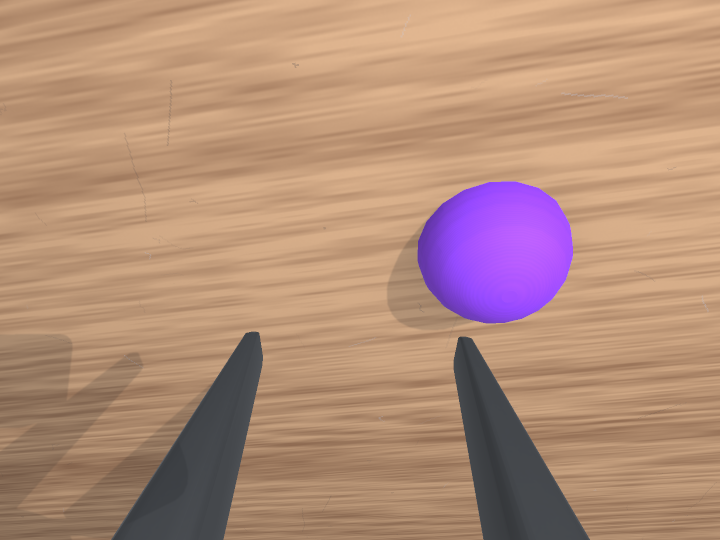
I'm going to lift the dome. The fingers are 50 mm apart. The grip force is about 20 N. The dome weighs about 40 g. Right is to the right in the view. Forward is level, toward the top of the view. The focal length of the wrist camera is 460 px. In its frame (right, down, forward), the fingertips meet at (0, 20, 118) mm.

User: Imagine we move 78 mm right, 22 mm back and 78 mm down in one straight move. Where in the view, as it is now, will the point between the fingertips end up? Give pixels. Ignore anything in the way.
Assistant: (548, 248)

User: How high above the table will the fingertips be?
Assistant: 3 mm

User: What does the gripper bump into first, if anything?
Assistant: The dome
